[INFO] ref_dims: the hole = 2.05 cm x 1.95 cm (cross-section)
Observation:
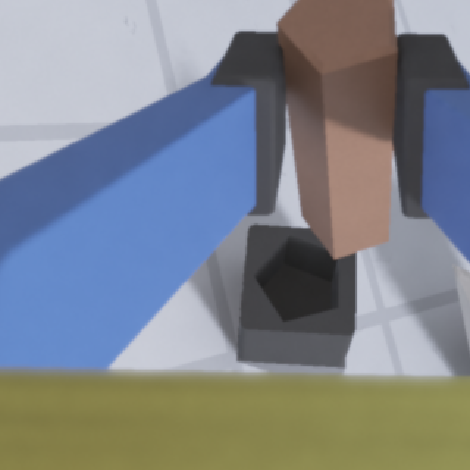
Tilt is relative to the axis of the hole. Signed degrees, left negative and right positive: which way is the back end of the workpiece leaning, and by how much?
-7.3°
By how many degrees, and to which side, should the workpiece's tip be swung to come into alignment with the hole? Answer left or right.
7.3 degrees, left
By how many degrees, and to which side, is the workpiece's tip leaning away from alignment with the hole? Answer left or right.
7.3 degrees, right
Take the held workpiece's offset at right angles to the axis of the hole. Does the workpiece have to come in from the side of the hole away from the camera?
No
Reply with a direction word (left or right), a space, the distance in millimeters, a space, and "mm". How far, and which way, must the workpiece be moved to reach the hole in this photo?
left 6.9 mm
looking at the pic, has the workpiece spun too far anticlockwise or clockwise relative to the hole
anticlockwise
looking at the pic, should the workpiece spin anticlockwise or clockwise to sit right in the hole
clockwise
